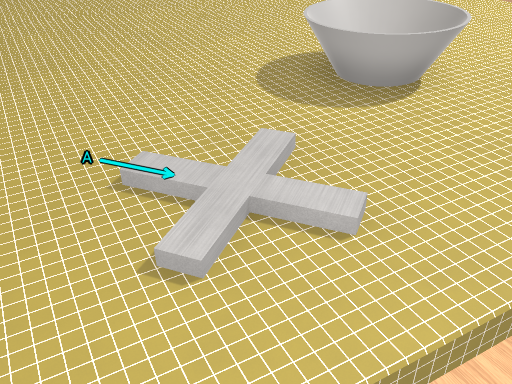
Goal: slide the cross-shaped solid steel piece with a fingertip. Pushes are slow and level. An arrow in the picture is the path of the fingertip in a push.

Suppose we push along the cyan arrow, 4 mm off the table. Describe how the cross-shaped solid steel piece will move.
It slides along with almost no turn.
